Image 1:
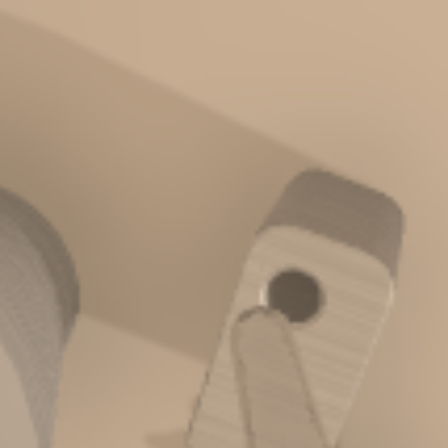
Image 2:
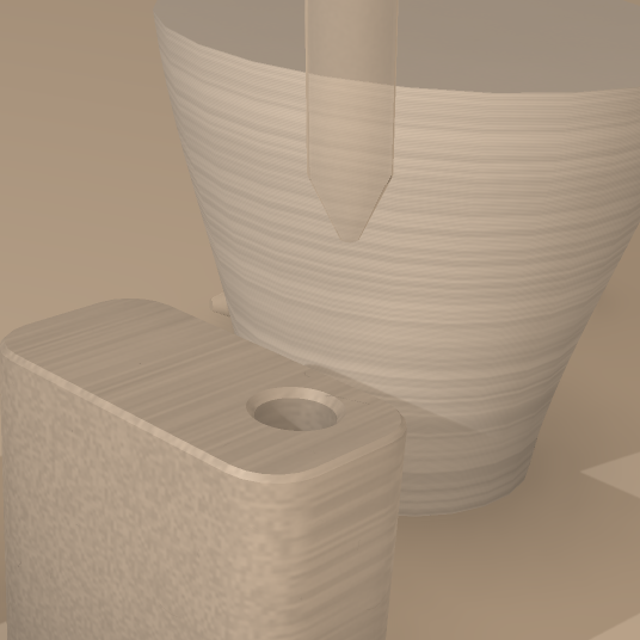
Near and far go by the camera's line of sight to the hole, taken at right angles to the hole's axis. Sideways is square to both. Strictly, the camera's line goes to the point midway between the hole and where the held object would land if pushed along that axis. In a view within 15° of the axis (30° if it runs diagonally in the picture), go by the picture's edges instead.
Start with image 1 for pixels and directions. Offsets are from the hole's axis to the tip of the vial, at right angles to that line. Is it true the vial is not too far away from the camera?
Yes
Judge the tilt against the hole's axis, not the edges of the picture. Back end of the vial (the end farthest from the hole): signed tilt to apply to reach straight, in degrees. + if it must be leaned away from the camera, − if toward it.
8°
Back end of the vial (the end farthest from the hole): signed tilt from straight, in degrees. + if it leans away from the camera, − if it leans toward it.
-8°
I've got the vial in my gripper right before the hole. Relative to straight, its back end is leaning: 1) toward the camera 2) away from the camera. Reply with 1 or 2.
1
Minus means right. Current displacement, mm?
5 mm
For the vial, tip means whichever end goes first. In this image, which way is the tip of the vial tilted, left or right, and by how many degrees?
Left, 12 degrees
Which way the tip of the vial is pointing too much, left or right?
It points too much to the left.
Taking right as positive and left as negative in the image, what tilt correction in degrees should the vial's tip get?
12°
